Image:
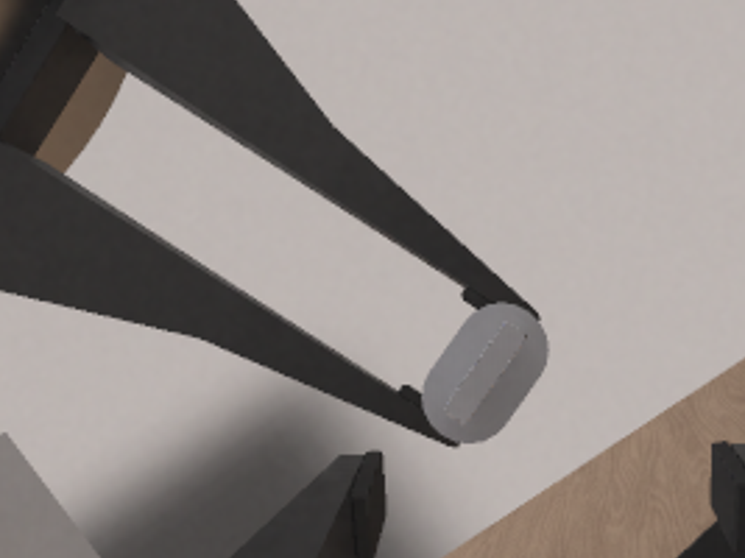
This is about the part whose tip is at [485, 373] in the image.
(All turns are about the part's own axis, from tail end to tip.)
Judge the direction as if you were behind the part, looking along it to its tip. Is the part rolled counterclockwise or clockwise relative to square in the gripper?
Counterclockwise
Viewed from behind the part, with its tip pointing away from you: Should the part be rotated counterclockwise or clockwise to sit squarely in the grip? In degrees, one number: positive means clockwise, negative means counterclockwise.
3
